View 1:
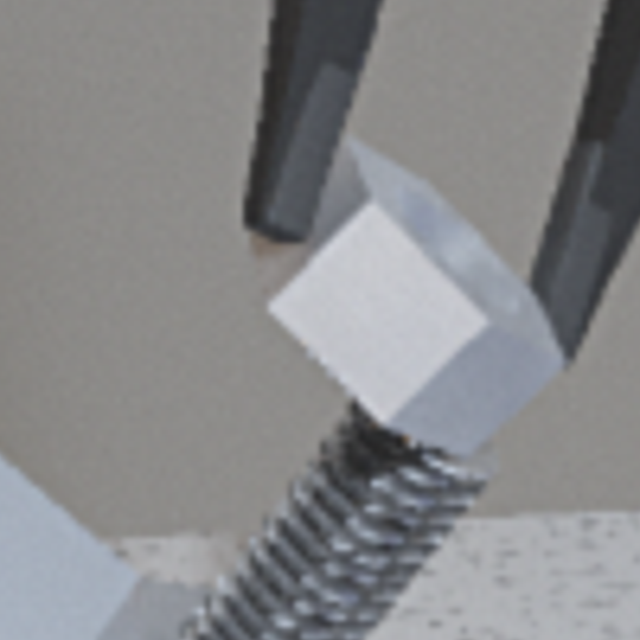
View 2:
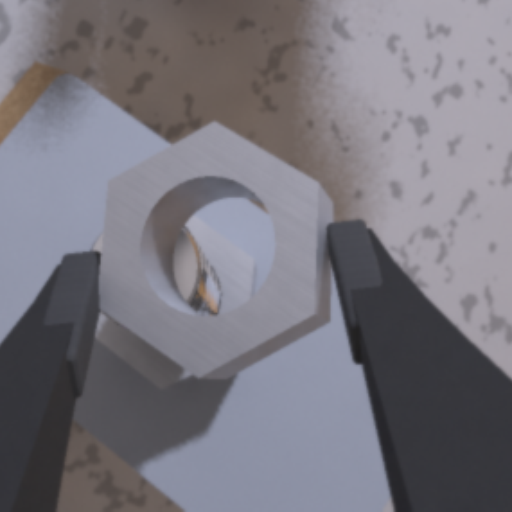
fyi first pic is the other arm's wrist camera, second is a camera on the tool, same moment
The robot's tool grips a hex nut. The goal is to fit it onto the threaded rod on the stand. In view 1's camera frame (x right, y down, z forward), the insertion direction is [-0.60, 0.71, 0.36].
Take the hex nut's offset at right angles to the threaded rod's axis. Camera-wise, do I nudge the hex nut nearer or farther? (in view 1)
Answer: farther

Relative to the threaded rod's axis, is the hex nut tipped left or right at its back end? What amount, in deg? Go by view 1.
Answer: 8 deg right

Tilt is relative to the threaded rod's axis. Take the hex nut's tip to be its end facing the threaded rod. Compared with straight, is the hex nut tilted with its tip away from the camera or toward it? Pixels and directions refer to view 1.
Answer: It's tilted with its tip toward the camera.

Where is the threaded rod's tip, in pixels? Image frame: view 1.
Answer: (437, 419)

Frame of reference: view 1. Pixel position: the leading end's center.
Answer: (355, 348)

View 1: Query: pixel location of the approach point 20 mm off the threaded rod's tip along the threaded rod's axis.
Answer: (518, 315)

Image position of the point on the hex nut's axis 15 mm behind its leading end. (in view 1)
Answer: (429, 275)

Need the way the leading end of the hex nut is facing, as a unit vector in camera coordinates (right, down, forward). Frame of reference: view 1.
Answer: [-0.72, 0.65, 0.25]

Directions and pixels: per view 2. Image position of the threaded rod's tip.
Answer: (142, 268)

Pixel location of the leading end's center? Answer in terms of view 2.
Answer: (233, 259)

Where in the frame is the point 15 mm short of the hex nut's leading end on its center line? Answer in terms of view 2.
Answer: (214, 248)

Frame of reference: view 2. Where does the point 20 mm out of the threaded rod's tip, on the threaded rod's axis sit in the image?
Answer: (126, 253)

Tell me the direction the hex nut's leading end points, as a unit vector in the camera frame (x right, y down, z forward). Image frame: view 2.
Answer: [0.20, 0.30, 0.93]

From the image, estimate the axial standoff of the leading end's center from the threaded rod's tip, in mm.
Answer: 5

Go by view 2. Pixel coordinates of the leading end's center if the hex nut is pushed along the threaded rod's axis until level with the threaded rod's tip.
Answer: (234, 262)

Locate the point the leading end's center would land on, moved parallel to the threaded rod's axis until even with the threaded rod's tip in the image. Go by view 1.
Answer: (337, 372)
